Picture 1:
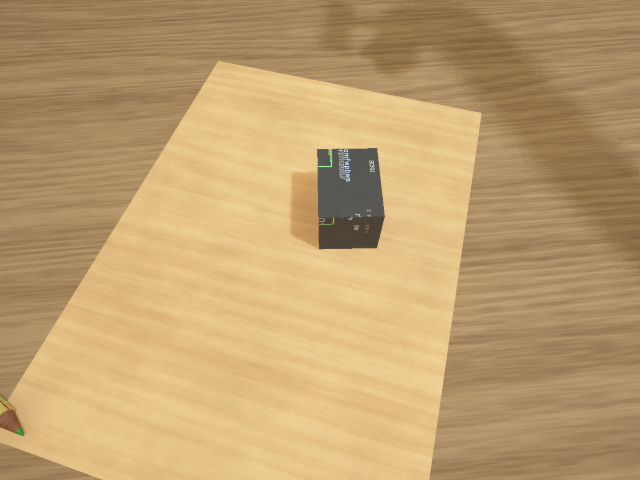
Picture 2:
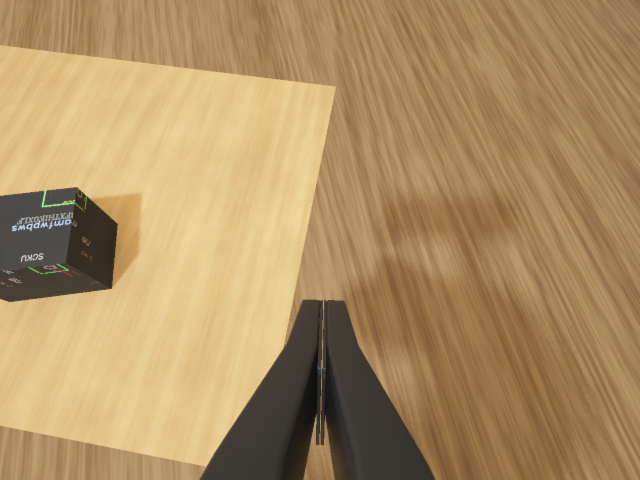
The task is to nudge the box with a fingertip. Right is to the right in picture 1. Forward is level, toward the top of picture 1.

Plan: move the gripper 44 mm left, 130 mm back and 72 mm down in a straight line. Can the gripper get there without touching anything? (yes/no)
yes
